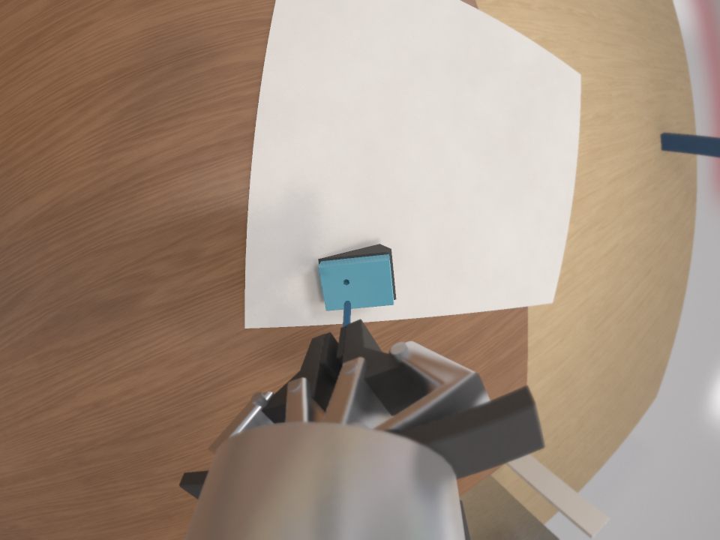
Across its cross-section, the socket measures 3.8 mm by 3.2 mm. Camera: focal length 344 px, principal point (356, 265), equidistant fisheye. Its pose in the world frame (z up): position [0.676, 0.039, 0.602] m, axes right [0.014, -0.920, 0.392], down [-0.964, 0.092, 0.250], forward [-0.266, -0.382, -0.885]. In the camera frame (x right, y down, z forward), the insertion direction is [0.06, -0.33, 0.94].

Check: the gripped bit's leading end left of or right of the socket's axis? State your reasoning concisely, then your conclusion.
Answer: Tip at (347, 303), socket at (346, 282)
Gap along the axis ≈ 26.9 mm
Pushed straight in, it lands at (351, 281)
Its miss has a component of 5.3 px right
Scale that way ≈ 1.87 px/mm
Offset = 5.3 / 1.87 = 2.8 mm
Final answer: Right
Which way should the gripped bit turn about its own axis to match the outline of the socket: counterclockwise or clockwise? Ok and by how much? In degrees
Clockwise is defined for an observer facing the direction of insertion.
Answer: Hard to tell from this view: somewhere between 42 deg clockwise and 0 deg. A closer look or another angle would help.
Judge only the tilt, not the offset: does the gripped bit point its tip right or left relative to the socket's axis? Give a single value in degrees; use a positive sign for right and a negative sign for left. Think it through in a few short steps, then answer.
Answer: Tip at (347, 303)
10 mm back along its center line: (347, 313)
If it were straight, that would be at (345, 313)
The difference has a component of 1.5 px right
At about 2.29 px/mm, that's 1.5 / 2.29 = 0.7 mm
Its rear end leans asin(0.7 / 10) = 4° that way, so its tip points left
Final answer: -4
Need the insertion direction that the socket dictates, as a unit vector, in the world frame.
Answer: [0.07, -0.45, -0.89]
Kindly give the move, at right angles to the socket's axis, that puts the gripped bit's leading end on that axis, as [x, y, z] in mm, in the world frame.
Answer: [-0.5, 2.7, -1.4]
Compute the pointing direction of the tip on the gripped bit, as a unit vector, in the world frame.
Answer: [0.07, -0.38, -0.92]
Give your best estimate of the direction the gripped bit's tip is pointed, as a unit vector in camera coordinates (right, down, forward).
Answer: [-0.01, -0.34, 0.94]
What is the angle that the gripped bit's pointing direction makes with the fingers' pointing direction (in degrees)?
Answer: 7 deg
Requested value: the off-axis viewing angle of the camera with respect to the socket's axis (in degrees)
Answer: 23 deg
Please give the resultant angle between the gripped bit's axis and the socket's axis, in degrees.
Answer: 4 deg
